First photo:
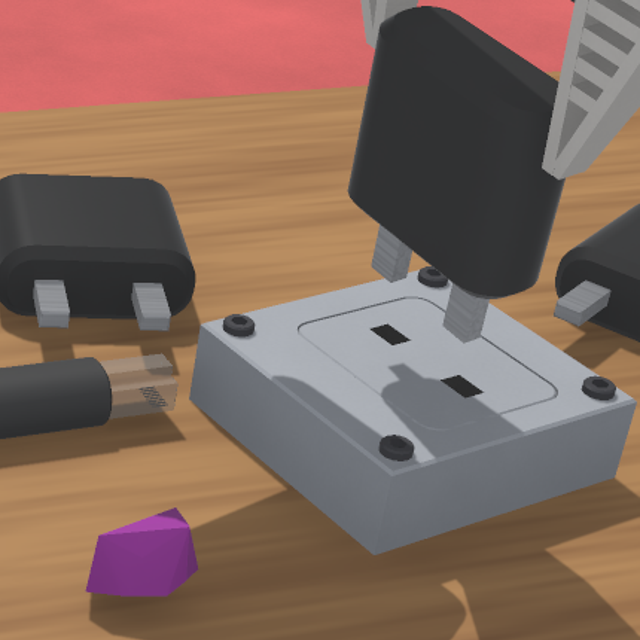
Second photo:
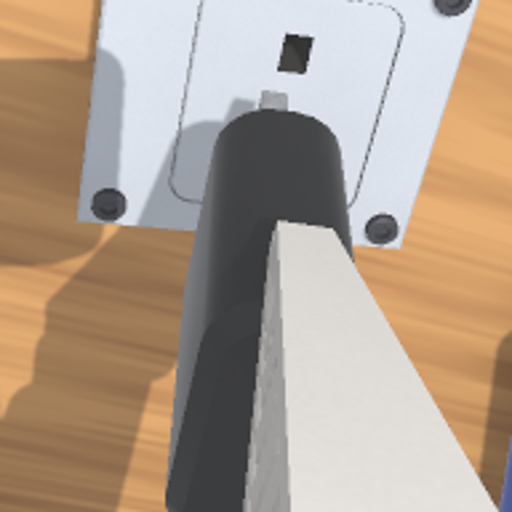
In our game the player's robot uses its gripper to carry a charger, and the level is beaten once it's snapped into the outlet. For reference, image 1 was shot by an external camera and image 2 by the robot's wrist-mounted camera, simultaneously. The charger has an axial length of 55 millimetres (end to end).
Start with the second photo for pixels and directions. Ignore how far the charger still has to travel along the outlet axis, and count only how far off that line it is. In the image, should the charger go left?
No
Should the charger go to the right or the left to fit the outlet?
It should go to the right.
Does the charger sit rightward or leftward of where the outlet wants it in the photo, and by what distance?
Leftward, 6 mm
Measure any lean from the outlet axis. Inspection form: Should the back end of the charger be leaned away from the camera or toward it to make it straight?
The back end should be leaned 3° toward the camera.
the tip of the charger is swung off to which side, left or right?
right
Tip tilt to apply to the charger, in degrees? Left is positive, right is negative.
+6°
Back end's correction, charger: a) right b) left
a
